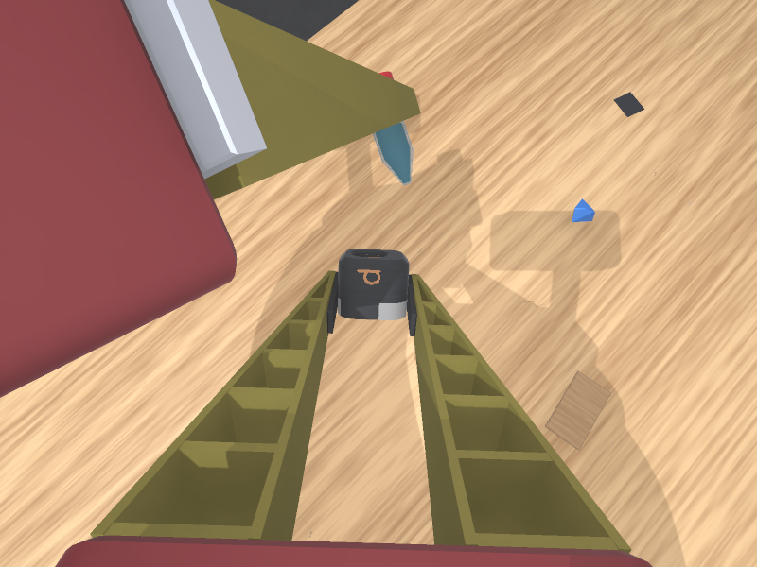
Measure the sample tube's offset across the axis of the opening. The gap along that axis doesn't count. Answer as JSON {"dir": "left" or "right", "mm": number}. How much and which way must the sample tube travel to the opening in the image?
{"dir": "left", "mm": 13.9}
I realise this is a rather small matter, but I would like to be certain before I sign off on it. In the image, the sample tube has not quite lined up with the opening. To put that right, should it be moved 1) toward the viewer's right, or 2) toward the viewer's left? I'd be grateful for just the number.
2
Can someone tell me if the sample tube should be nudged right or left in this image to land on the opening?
It should be nudged left.
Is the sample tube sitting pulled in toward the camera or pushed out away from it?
Pushed out away from the camera, 14.1 mm.
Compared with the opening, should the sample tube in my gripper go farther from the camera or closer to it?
It should go closer to the camera.
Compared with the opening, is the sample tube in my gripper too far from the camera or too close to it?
It's too far from the camera.
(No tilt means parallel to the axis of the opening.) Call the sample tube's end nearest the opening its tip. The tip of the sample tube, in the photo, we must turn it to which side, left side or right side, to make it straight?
left
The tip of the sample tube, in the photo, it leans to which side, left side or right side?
right
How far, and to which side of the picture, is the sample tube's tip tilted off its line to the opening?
22° to the right
